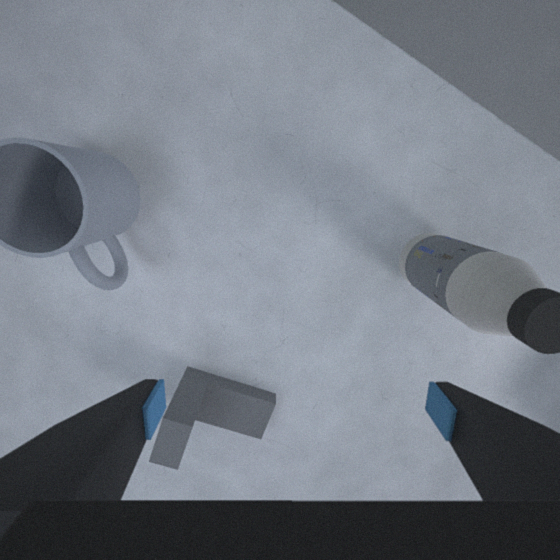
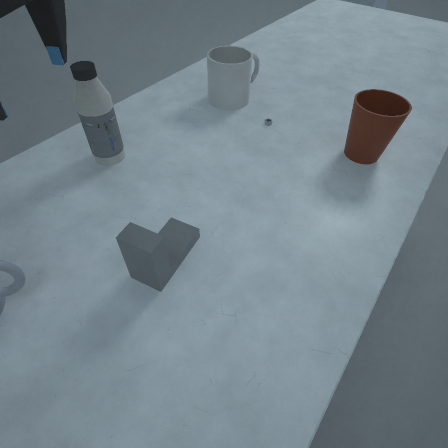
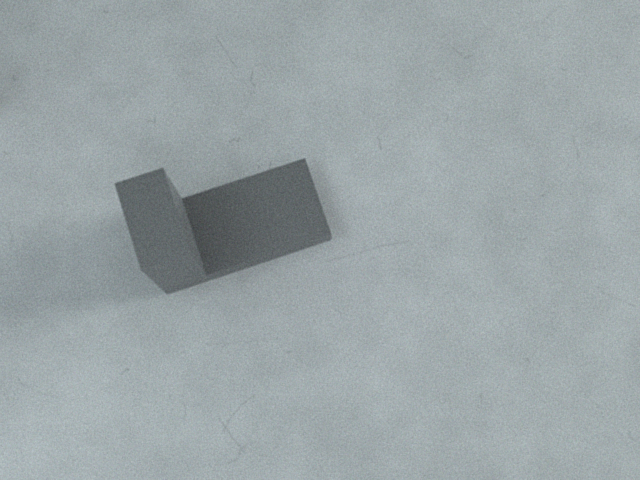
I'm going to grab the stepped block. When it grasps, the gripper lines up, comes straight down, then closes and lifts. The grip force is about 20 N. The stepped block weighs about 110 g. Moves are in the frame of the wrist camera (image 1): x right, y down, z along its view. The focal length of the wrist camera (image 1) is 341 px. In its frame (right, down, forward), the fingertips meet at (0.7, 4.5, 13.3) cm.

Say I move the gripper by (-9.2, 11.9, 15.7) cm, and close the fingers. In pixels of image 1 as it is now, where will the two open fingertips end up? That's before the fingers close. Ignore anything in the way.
(118, 472) and (239, 472)

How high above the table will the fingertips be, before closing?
5.5 cm

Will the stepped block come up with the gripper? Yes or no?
No

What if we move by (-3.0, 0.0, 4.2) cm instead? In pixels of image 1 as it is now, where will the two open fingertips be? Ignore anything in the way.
(134, 365) and (332, 367)

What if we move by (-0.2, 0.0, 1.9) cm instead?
(174, 379) and (403, 381)

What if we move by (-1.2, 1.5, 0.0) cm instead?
(135, 431) and (396, 432)

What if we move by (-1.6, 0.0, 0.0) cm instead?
(123, 393) and (384, 395)

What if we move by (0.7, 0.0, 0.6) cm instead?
(188, 388) and (438, 390)

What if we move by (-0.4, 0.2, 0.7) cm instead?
(162, 393) and (409, 394)

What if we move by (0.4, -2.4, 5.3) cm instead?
(205, 315) and (392, 318)

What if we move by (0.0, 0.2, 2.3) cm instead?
(182, 381) and (405, 383)
